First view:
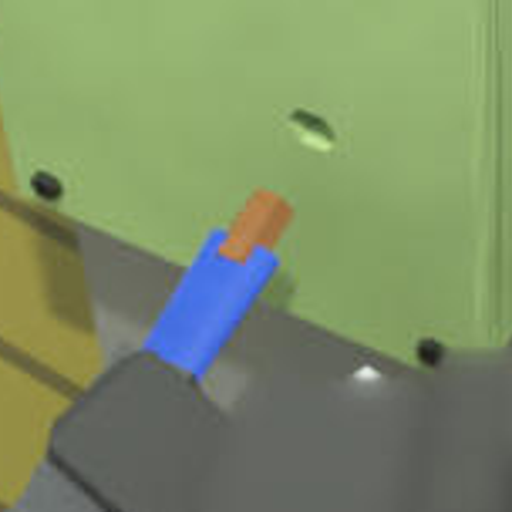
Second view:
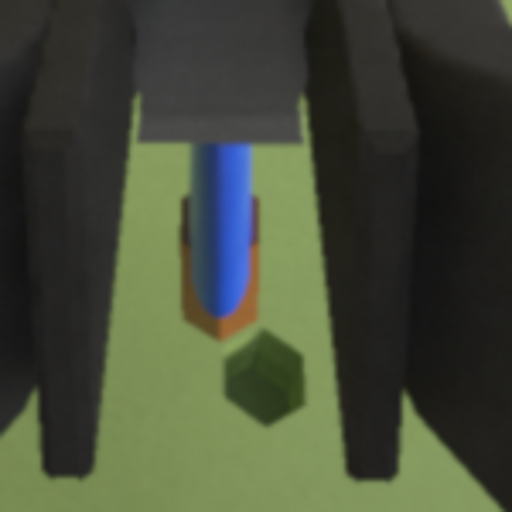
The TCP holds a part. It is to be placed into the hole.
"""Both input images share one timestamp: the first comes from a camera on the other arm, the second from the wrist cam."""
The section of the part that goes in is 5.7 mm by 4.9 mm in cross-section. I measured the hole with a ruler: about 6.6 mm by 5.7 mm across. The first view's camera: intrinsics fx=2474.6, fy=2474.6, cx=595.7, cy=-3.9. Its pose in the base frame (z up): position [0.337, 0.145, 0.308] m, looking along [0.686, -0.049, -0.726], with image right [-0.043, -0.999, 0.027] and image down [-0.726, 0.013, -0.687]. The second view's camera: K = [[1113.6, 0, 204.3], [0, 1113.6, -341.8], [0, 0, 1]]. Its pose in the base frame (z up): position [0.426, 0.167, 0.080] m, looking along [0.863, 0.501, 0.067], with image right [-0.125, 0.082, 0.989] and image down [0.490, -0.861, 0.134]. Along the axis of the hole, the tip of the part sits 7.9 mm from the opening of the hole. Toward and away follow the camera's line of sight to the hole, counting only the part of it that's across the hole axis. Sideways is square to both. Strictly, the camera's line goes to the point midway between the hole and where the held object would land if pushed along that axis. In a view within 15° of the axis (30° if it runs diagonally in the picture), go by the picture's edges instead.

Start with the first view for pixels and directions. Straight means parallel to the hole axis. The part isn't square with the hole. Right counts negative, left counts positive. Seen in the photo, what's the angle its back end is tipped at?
-4.2°

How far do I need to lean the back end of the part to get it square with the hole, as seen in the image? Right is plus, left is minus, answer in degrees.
-4.2°

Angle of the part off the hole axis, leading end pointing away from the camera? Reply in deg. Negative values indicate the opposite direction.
-7.9

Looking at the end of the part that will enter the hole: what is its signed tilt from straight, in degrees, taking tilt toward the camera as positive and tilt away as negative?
7.9°

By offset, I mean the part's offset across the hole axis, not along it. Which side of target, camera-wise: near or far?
Far.

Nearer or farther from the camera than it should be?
farther

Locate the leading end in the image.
(273, 202)

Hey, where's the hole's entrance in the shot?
(312, 130)

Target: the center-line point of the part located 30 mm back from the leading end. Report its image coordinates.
(130, 427)

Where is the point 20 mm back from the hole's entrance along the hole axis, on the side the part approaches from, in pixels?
(215, 257)

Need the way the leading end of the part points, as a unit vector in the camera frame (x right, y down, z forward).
[0.44, -0.74, 0.51]

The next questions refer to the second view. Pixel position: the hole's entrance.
(264, 375)

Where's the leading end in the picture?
(219, 300)

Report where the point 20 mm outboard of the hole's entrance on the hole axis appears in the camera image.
(323, 206)

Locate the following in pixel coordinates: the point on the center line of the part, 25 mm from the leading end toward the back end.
(220, 48)

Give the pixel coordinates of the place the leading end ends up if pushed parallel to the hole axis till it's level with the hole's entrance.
(202, 362)

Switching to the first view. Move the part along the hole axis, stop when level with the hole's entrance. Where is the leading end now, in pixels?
(310, 154)

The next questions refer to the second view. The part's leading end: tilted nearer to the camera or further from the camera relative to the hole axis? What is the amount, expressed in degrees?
further, 3.2°
